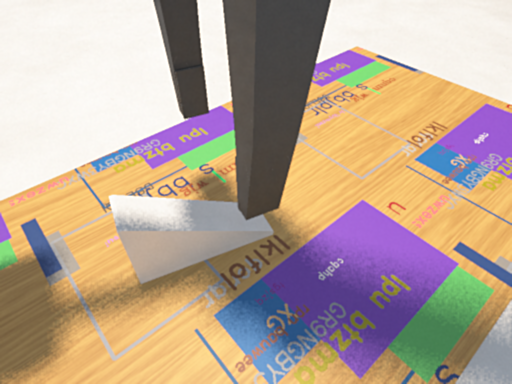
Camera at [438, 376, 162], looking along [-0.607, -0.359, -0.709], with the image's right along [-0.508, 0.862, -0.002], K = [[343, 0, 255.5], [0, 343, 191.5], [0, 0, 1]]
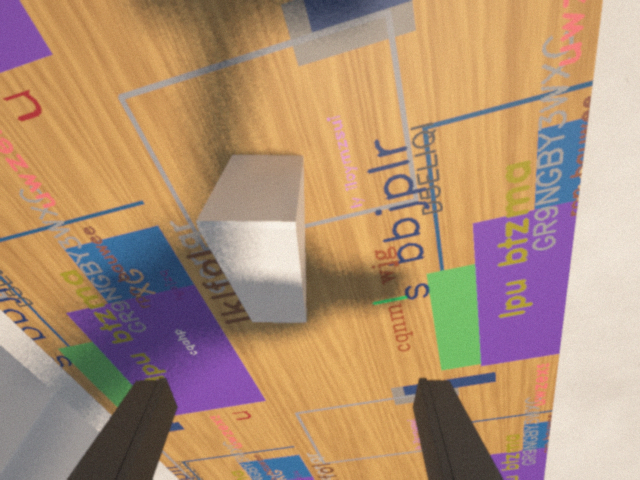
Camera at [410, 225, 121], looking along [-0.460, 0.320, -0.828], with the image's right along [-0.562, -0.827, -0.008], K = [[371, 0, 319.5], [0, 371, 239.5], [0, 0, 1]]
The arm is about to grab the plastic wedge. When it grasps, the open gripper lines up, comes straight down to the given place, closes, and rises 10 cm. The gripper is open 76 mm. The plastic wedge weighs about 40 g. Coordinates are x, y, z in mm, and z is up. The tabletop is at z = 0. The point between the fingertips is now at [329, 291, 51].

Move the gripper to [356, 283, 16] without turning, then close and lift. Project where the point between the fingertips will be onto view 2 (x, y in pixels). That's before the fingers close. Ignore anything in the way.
[271, 256]

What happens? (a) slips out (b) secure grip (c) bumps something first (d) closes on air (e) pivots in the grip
b

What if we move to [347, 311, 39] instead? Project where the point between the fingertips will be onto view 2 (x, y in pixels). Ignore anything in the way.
[216, 350]

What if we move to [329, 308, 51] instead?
[252, 408]

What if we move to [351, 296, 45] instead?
[237, 342]

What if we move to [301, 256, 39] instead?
[425, 366]

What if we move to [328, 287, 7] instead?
[309, 291]

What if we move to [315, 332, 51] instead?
[226, 447]
